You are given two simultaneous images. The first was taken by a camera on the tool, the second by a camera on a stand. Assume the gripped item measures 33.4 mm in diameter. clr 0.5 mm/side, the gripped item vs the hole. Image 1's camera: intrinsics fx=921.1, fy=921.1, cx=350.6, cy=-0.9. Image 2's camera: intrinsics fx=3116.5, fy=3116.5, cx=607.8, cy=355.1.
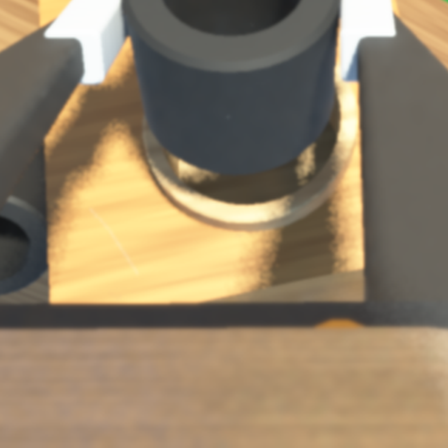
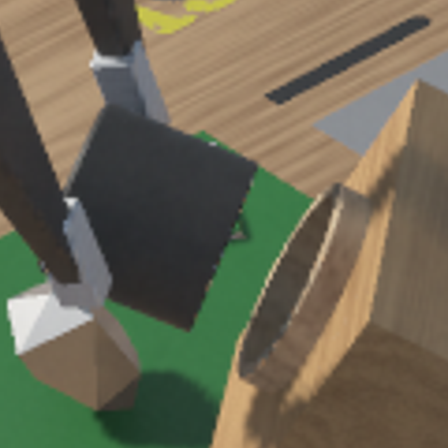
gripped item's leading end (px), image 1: (239, 91)
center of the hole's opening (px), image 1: (250, 116)
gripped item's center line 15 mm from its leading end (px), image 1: (236, 38)
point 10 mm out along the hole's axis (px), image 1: (245, 94)
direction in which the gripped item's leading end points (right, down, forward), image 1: [-0.06, 0.65, 0.76]
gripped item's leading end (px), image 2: (224, 248)
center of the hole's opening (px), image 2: (288, 280)
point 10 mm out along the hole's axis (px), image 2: (239, 255)
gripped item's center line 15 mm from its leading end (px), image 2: (147, 216)
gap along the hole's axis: 13.2 mm
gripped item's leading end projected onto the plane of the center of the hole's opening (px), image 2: (289, 280)
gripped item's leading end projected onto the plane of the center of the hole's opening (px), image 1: (246, 120)
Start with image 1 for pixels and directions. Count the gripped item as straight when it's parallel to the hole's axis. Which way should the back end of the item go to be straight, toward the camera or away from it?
Toward the camera, by 9°.
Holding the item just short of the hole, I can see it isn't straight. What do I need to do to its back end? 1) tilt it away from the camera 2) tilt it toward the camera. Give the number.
2
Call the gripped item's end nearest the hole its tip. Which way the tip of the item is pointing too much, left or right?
It points too much to the left.
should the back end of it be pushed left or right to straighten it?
left
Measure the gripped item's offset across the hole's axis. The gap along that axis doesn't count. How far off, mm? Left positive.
0.8 mm
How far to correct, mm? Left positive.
-0.8 mm
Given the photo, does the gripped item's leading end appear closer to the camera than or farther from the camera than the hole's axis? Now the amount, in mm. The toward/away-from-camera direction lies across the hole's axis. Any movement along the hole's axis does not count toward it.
0.6 mm closer
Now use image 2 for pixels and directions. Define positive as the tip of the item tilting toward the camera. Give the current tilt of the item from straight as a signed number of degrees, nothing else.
10
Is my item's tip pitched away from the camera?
No.
